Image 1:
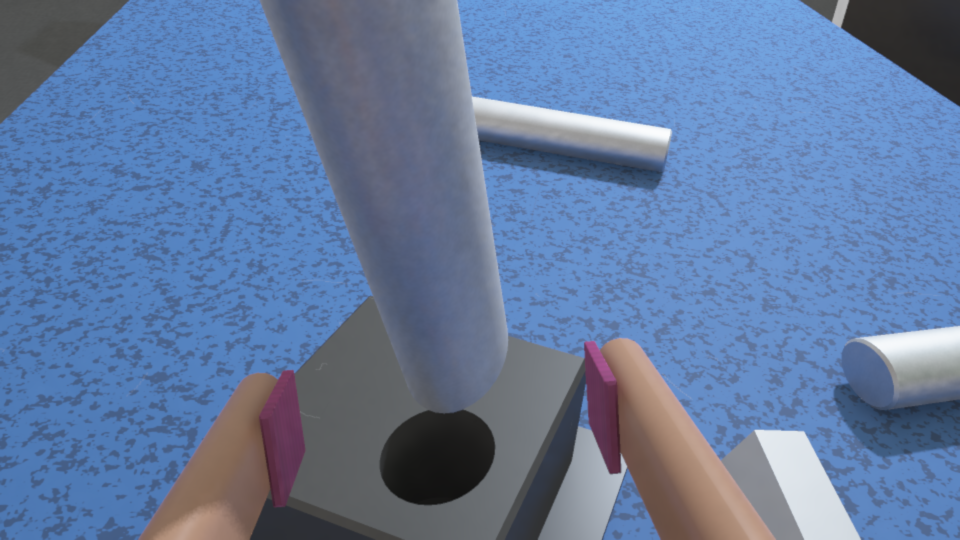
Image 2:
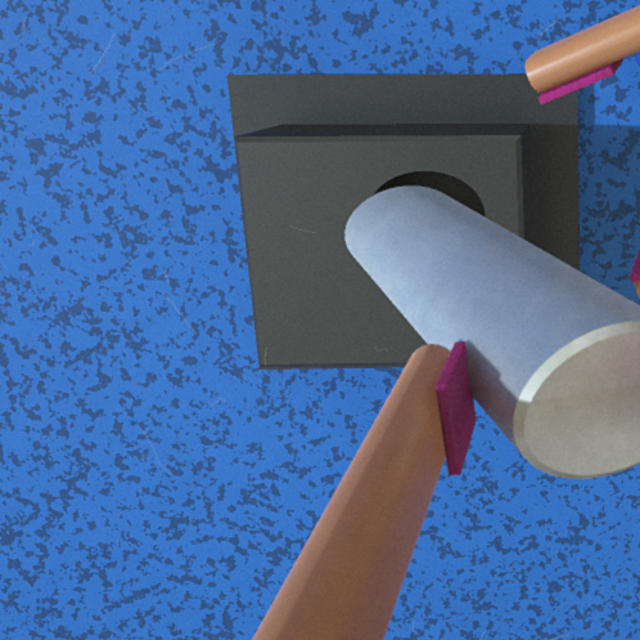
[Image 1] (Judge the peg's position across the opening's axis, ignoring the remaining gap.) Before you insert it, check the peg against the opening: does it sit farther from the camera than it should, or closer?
Closer
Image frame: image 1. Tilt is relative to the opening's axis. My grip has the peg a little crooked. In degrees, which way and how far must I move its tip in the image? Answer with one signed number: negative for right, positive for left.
9.6°
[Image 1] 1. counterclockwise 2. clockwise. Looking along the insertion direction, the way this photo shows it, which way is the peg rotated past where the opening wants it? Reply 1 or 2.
1
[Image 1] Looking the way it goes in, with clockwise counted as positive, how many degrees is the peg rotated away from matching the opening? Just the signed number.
-4.9
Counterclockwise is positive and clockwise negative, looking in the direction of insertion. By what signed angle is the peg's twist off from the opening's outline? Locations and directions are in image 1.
+4.9°
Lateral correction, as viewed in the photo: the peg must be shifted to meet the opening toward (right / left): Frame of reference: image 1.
Left
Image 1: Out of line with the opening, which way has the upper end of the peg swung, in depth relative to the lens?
Toward the lens
